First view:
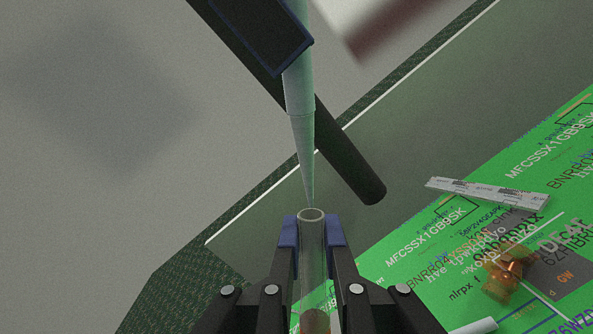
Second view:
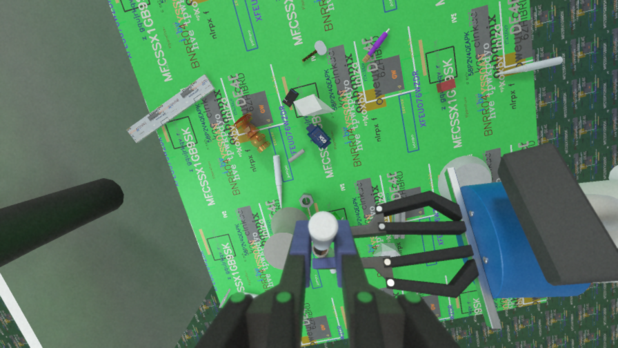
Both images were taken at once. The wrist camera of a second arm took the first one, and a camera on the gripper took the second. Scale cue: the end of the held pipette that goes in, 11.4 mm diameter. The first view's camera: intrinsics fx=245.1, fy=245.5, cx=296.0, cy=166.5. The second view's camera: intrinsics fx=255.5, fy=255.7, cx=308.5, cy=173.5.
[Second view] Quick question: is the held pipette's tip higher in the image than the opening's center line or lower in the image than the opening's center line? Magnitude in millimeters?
Higher, 0.4 mm

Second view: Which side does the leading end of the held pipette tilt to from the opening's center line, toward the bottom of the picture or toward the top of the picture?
Up

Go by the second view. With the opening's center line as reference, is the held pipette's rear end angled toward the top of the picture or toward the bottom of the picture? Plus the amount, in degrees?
Down, 3 deg

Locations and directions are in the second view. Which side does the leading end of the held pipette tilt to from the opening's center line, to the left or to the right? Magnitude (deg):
Left, 8 deg

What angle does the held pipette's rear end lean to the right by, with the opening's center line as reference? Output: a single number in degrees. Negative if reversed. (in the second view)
8

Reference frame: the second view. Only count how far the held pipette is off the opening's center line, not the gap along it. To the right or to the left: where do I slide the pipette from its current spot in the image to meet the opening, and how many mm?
To the left, 1.6 mm
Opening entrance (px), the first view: [310, 214]
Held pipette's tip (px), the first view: [311, 206]
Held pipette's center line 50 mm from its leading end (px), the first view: [301, 112]
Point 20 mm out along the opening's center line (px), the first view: [309, 179]
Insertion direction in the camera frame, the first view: [0.05, 0.95, 0.31]
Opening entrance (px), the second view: [320, 248]
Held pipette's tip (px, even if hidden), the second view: [321, 246]
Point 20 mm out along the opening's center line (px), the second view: [317, 244]
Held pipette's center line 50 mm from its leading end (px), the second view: [322, 240]
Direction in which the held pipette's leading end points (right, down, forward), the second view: [0.04, 0.35, 0.94]
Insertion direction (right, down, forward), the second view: [0.18, 0.39, 0.90]
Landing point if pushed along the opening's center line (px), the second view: [322, 247]
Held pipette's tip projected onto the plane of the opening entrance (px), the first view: [311, 215]
